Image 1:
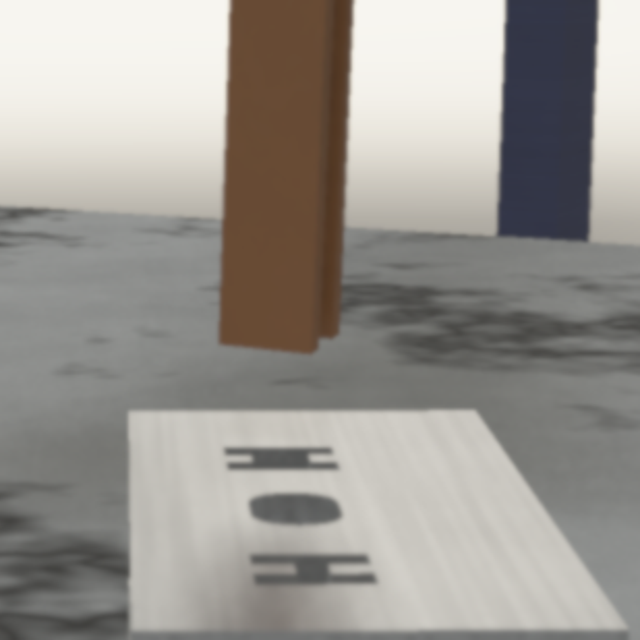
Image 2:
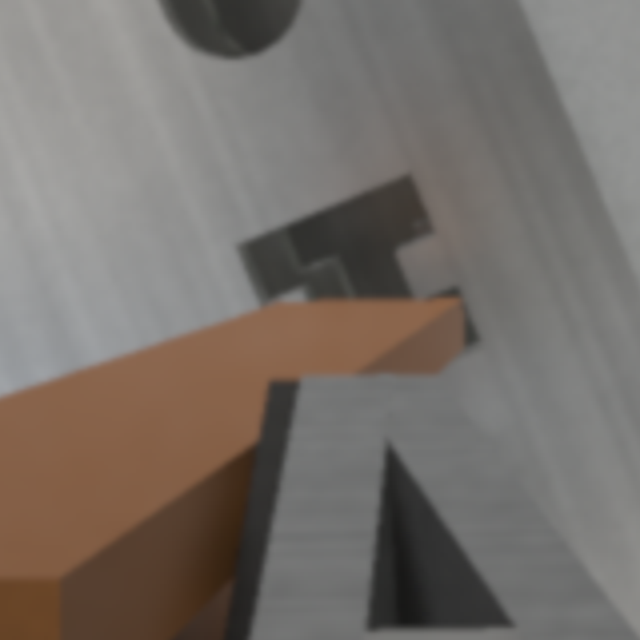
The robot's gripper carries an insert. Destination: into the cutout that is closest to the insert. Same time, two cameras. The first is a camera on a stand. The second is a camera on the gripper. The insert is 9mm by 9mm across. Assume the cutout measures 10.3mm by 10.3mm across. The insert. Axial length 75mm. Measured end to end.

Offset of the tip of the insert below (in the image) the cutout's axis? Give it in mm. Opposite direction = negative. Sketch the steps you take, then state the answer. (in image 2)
Tip at x=372, y=392, cutout at x=359, y=296
Gap along the axis ≈ 10.6 mm
Pushed straight in, it lands at x=386, y=361
Its miss has a component of 65.2 px toward the bottom of the picture
Scale that way ≈ 18.47 px/mm
Offset = 65.2 / 18.47 = 3.5 mm
Answer: +3.5
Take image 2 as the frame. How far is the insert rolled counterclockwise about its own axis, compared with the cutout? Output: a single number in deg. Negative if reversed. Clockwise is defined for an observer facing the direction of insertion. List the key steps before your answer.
Across its tip, its midline runs from x=371, y=300 to x=374, y=485
Matched to the cutout, that would run from x=338, y=307 to x=407, y=478
So it's rolled about 21° clockwise
Answer: -21
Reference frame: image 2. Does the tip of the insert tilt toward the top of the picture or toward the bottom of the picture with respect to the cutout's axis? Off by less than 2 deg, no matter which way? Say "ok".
Down
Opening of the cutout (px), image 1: x=280, y=458
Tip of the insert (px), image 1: x=279, y=339
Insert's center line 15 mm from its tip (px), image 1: x=285, y=180
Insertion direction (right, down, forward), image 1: [0.00, 0.97, 0.25]
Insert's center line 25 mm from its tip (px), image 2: x=293, y=456
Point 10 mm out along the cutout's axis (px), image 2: x=343, y=319
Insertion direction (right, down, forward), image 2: [0.02, 0.02, 1.00]
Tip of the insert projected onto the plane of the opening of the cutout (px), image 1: x=278, y=449
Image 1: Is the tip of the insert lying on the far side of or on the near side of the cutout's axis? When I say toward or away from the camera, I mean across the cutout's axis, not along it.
Far side
